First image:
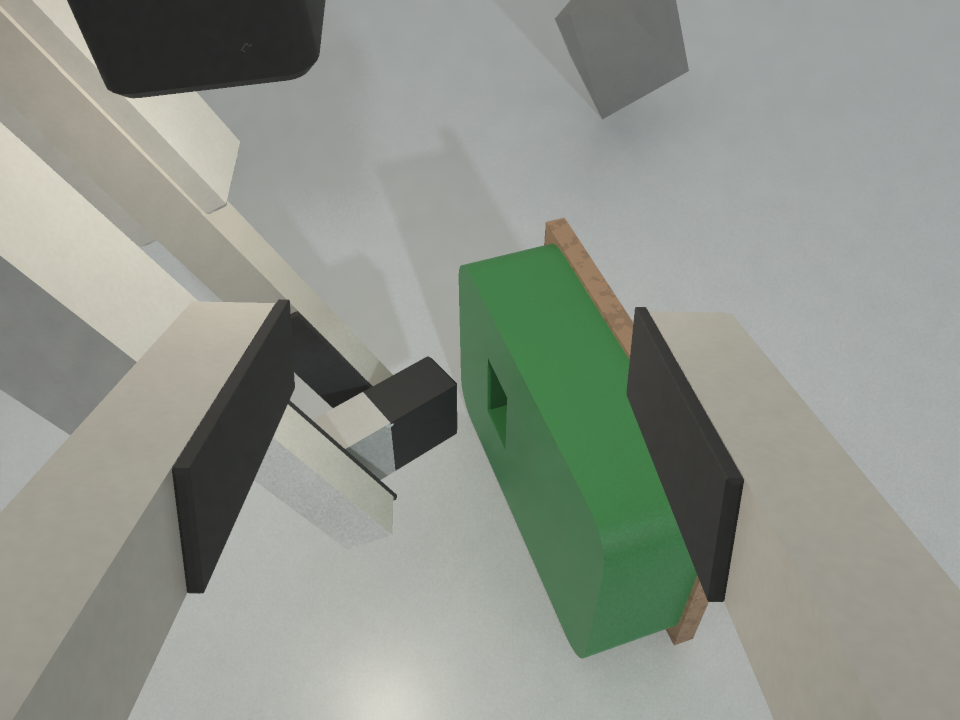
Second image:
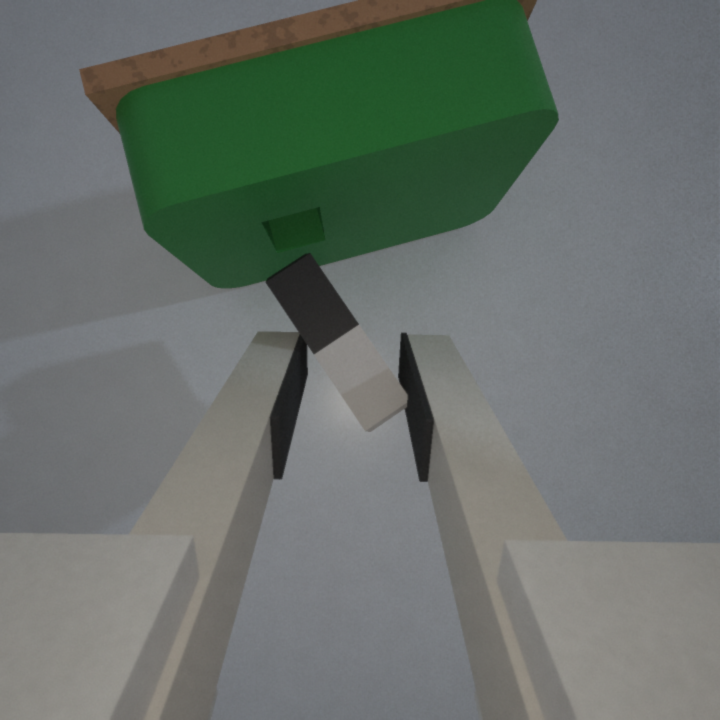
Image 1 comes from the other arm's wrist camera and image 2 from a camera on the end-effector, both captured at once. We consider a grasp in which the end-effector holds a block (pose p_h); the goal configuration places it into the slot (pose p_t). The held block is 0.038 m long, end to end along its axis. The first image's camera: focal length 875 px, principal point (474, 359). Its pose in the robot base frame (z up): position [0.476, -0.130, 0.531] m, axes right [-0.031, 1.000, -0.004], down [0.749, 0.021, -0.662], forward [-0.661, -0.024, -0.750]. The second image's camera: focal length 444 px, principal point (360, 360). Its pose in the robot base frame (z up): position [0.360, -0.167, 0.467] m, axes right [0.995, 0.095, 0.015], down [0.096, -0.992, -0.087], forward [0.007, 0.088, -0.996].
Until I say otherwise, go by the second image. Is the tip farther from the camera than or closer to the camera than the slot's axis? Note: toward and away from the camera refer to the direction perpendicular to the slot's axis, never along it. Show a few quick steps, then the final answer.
The second image: tip at (292, 277), slot at (296, 232)
The first image: tip at (445, 394), slot at (496, 404)
Let g be the gap along the axis, d the offset away from the second image's camera, and s the offset to the right in the second image
s ≈ -3.8 mm
In the second image it looks 9.2 mm out along the axis: 0.93 g + 0.38 d + 0.01 s = 9.2
In the first image it looks -5.7 mm across the axis (down is positive): 0.56 d + 0.83 s = -5.7
Solving: g = 11.8 mm, d = -4.5 mm
Answer: Closer

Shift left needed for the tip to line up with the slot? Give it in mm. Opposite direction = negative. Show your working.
Tip at (292, 277), slot at (296, 232)
Gap along the axis ≈ 11.9 mm
Pushed straight in, it lands at (278, 228)
Its miss has a component of 16.1 px left
Scale that way ≈ 4.28 px/mm
Offset = 16.1 / 4.28 = 3.8 mm
Answer: -3.8

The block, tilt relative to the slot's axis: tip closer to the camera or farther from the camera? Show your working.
If it were straight, the block would be seen about 73° from end-on
It's seen about 72° from end-on
Its rear end leans 73 - 72 = 1° closer to the camera, so its tip points farther from the camera
Answer: Farther

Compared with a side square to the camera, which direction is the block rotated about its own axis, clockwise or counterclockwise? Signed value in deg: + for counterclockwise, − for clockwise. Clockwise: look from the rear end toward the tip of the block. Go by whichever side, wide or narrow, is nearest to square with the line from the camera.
-2

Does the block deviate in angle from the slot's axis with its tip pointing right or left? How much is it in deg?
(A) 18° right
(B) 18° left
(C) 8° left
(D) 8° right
B

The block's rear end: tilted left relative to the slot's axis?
No
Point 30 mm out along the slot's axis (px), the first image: (377, 437)
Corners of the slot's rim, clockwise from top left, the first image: (487, 357), (507, 397), (505, 449), (487, 410)
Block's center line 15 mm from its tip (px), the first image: (393, 424)
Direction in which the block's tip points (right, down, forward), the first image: [0.79, -0.45, 0.41]
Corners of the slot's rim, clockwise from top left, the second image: (261, 222), (319, 206), (325, 240), (277, 253)
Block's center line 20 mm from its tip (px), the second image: (341, 350)
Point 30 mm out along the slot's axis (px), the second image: (329, 352)
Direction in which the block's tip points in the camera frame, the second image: [-0.56, -0.82, 0.08]
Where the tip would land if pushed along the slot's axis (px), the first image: (491, 381)
